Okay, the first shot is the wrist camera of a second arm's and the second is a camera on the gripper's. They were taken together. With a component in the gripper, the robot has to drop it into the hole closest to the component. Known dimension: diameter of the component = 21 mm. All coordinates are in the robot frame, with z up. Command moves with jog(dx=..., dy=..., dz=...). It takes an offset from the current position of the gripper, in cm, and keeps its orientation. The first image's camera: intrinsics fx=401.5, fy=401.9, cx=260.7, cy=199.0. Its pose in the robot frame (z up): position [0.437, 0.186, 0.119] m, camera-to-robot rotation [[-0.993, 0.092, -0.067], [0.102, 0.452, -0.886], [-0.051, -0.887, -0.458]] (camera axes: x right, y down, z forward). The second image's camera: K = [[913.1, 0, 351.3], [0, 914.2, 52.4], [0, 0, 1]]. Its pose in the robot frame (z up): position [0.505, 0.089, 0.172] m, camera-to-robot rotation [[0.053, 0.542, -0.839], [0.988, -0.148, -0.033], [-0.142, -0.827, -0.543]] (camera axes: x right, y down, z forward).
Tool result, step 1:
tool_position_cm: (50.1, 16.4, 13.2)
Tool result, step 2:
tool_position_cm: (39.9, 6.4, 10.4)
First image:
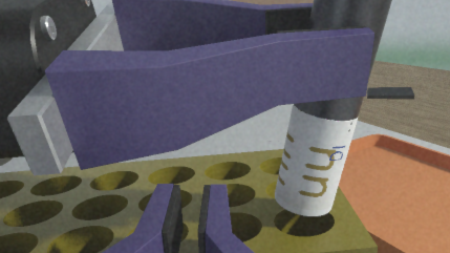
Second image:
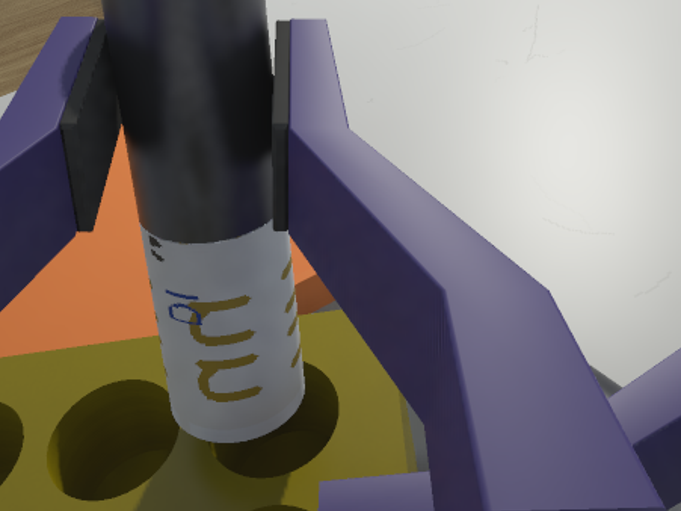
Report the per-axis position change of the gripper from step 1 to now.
(-10.2, -10.0, -2.8)

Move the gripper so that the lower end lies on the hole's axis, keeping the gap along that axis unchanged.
jog(dx=0.0, dy=0.4, dz=0.0)

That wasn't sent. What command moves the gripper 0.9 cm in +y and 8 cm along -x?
jog(dx=-8.0, dy=0.9, dz=0.0)
